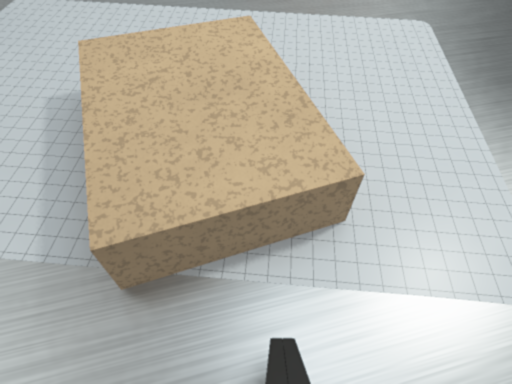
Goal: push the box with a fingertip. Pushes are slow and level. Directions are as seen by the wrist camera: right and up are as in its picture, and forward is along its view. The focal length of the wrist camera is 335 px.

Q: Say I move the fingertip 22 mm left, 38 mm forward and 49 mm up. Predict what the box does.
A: It slides along with almost no turn.

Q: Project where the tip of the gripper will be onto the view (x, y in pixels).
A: (223, 191)

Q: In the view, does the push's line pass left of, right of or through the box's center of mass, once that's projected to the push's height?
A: Through it

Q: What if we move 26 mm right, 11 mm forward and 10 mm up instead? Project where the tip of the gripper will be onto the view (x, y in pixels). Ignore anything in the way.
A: (351, 303)

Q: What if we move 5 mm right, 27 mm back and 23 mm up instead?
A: (311, 304)
